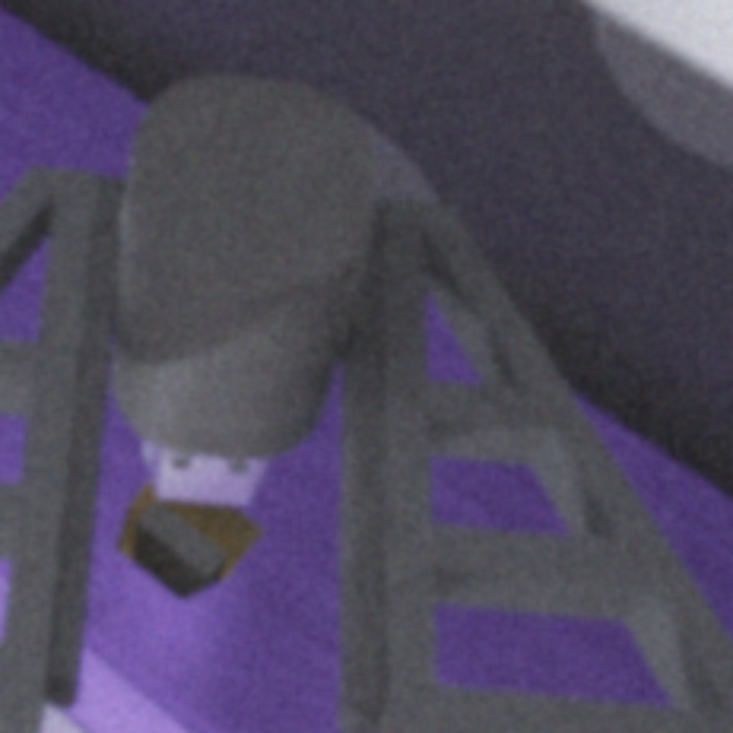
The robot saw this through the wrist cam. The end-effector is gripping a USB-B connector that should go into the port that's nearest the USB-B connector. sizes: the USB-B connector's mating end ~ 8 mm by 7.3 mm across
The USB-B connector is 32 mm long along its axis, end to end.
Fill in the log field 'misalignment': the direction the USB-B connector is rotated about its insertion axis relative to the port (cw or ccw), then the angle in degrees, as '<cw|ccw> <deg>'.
ccw 34
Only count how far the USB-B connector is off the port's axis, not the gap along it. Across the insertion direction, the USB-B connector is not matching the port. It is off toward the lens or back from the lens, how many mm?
Back from the lens, 0.9 mm.
